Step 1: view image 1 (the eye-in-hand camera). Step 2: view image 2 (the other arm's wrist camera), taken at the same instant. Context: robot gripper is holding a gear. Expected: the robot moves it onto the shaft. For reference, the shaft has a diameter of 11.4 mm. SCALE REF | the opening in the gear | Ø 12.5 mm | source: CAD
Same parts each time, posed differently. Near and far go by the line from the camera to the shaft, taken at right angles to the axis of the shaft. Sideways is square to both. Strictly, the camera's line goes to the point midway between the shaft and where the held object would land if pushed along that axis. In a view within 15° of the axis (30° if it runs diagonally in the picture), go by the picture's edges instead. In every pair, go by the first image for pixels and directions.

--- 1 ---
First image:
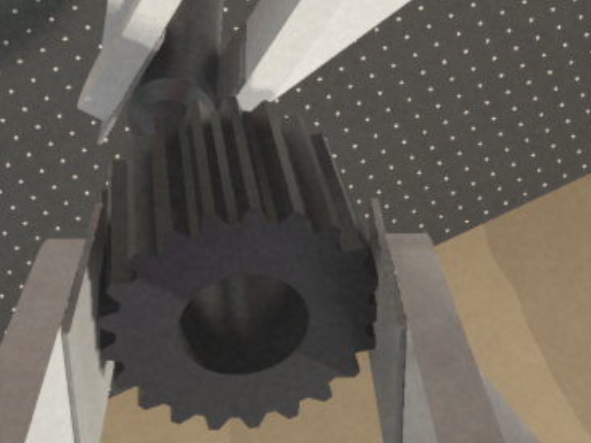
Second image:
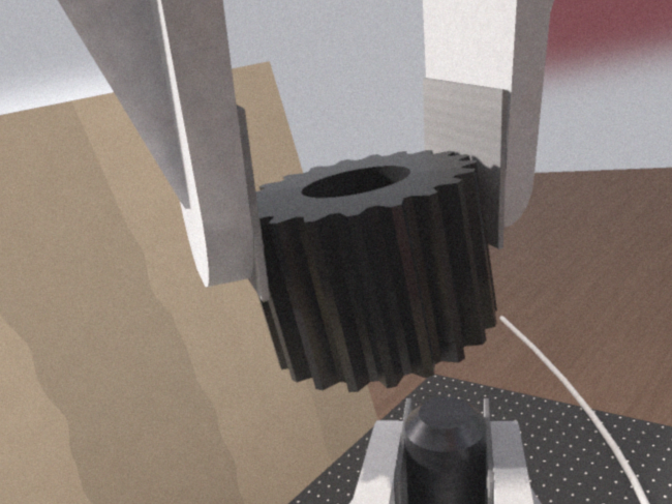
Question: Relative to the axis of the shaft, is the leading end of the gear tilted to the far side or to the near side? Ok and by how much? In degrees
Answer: 2° to the near side
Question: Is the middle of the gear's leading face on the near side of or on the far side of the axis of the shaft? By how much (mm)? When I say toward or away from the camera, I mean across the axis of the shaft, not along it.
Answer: 0.5 mm to the far side
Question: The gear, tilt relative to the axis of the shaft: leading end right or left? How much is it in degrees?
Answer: 8° left
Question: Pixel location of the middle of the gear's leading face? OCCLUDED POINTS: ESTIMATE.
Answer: (223, 200)
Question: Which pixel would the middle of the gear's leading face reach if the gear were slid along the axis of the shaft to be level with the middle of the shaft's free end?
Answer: (226, 133)

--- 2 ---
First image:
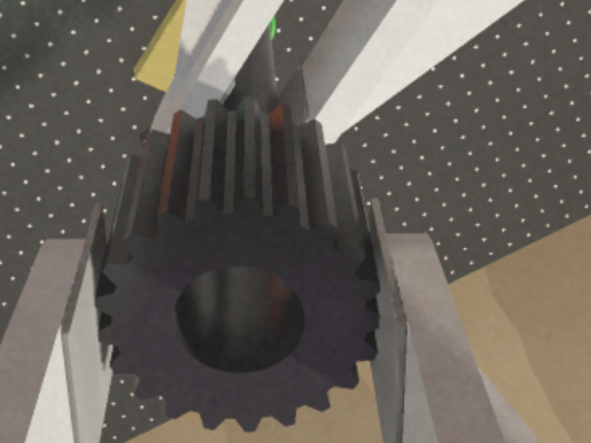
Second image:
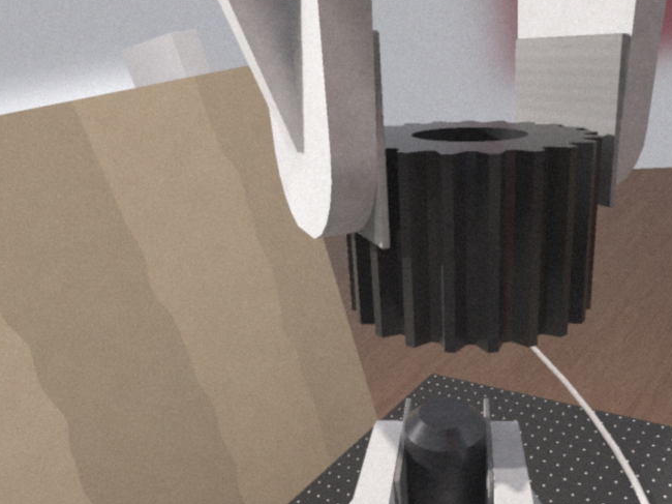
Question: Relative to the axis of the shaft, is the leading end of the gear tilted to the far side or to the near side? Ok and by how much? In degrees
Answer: 2° to the near side
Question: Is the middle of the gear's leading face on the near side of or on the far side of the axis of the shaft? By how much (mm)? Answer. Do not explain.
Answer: 6.2 mm to the near side
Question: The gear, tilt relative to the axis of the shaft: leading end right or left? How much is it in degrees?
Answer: 1° right
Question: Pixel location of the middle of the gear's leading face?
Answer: (240, 204)
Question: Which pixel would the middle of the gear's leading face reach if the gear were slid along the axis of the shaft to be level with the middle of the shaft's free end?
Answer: (239, 123)

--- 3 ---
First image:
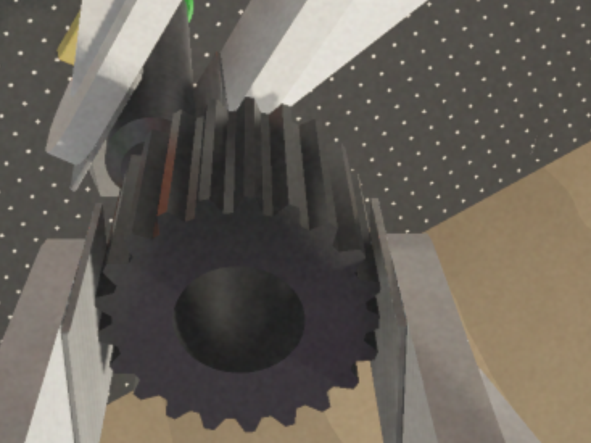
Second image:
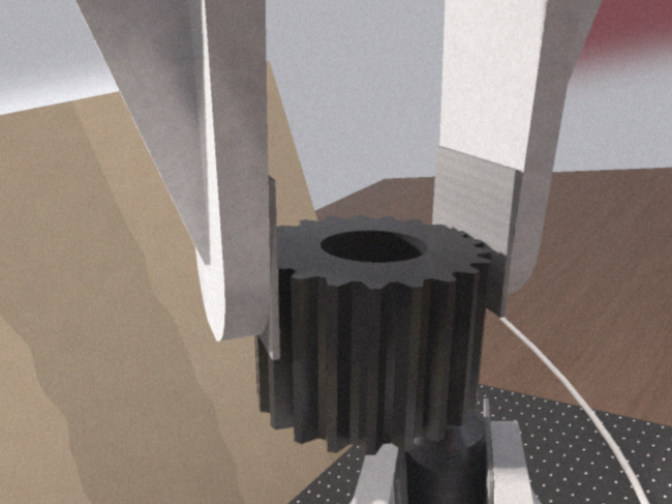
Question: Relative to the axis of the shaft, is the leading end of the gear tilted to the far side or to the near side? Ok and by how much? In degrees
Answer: 0°
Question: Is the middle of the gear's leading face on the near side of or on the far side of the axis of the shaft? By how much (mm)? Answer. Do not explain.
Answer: 1.4 mm to the far side
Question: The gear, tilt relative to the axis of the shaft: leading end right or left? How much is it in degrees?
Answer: 5° right
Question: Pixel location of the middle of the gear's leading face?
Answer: (240, 204)
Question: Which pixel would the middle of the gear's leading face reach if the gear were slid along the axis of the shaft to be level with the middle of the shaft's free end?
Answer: (236, 171)

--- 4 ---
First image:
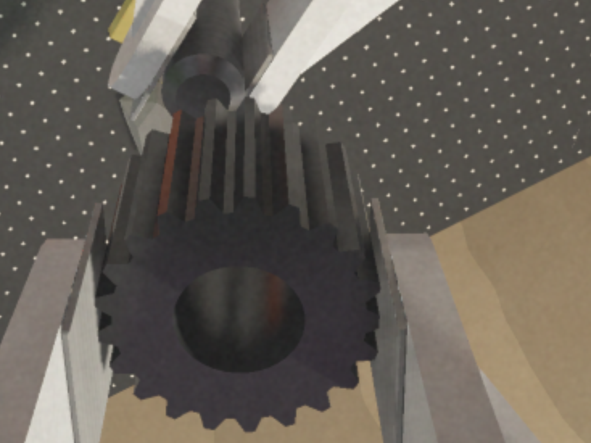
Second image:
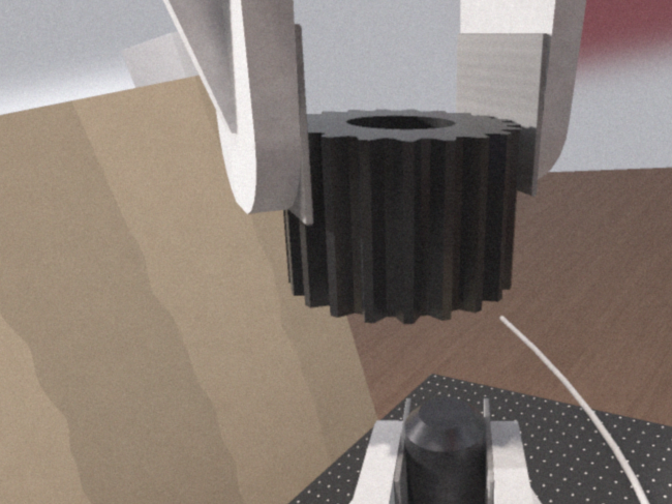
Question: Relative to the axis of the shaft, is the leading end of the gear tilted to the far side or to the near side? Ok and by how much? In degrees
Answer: 0°
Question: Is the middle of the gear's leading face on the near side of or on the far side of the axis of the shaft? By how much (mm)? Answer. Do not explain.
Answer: 2.7 mm to the far side
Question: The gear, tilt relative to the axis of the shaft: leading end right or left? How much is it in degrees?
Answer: 2° right
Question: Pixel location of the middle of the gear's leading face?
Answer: (240, 204)
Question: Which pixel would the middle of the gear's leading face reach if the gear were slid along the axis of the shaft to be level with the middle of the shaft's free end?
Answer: (236, 116)

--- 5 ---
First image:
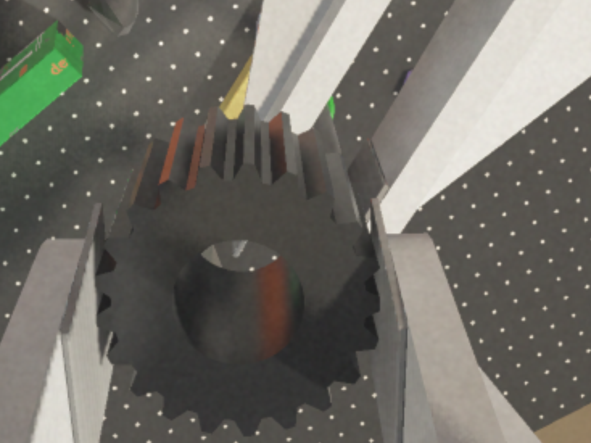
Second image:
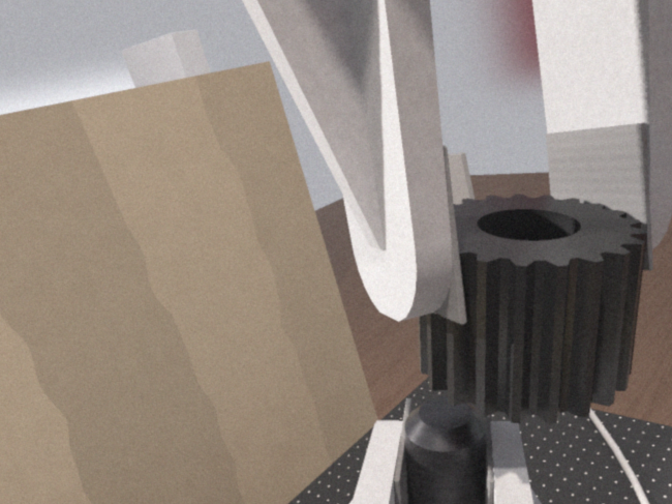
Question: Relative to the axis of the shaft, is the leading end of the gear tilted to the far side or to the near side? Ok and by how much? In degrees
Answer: 0°
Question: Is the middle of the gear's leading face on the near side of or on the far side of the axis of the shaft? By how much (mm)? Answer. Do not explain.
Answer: 5.6 mm to the near side
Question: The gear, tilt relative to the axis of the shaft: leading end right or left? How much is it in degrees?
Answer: 0°
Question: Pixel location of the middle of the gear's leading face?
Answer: (241, 220)
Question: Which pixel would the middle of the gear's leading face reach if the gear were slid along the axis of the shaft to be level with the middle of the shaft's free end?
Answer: (241, 192)

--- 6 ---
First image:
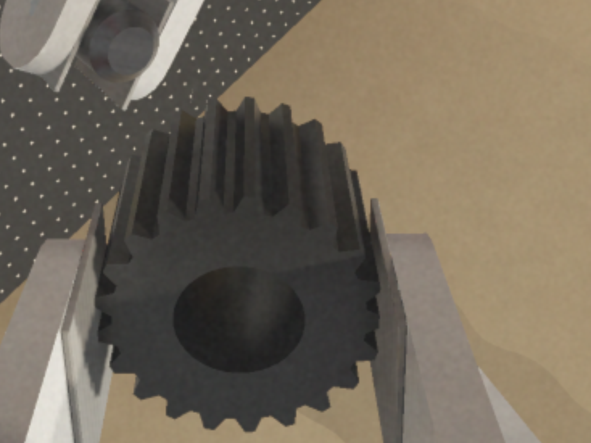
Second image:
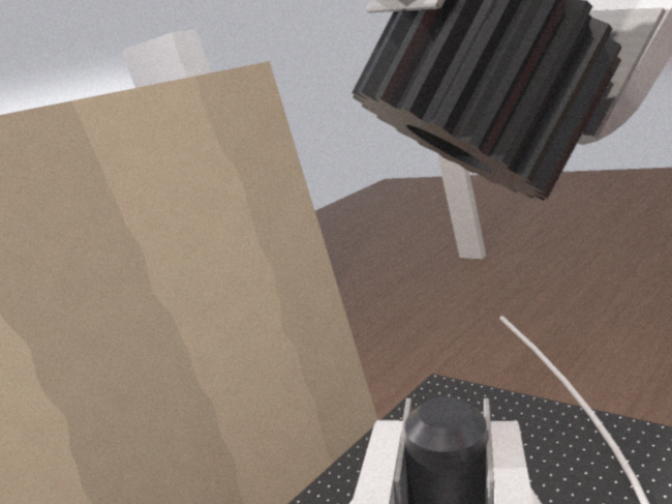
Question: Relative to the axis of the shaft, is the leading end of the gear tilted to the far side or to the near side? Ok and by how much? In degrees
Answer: 23° to the far side
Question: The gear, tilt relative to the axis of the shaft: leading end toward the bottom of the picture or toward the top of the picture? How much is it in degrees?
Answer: 25° up
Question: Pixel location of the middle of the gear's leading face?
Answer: (240, 204)
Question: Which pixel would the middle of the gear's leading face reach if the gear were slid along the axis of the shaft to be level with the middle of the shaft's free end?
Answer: (109, 88)
